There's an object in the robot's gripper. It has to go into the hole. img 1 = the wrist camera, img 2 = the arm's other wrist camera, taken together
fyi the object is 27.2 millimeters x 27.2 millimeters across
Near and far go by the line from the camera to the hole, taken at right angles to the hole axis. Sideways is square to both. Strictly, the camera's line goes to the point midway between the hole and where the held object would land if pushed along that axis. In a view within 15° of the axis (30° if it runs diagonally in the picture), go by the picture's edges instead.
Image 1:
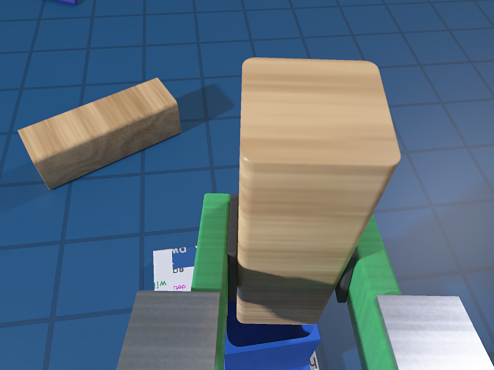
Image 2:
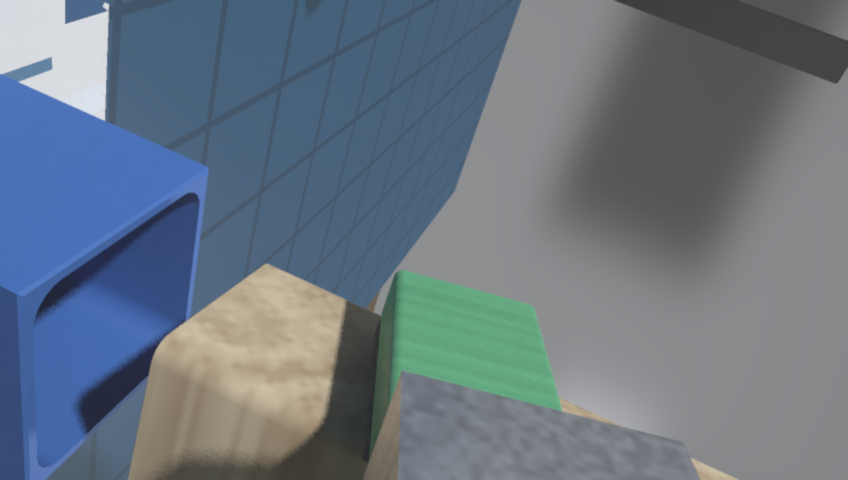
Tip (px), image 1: (276, 284)
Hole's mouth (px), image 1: (265, 299)
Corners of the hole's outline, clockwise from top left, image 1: (218, 266), (296, 256), (315, 335), (228, 348)
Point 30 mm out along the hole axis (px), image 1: (271, 263)
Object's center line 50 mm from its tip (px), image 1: (293, 206)
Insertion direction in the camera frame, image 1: [-0.04, 0.59, 0.81]
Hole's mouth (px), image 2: (123, 325)
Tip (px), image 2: (200, 380)
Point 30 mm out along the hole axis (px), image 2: (324, 424)
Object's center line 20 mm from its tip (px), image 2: (334, 446)
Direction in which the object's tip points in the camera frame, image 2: [-0.91, -0.40, 0.16]
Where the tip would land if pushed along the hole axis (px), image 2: (123, 342)
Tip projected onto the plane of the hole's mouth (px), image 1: (273, 297)
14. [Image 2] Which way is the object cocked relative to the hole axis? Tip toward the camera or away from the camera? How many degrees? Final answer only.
Away, 1°
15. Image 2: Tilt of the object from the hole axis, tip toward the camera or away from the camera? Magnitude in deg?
Away, 1°
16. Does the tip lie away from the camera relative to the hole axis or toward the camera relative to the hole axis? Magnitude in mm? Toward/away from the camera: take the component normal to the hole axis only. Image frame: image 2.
Away, 2.8 mm
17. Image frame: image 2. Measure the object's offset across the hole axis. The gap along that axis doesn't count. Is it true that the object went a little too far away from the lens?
Yes
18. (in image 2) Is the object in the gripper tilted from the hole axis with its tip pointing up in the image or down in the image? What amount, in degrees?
0°
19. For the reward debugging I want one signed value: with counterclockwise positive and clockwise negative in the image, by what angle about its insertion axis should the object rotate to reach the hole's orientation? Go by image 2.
9°
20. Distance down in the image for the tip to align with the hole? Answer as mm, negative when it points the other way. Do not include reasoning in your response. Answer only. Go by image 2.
-1.9
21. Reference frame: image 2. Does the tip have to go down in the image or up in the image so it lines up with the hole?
Up
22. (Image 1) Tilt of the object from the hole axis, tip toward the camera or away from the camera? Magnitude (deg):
0°
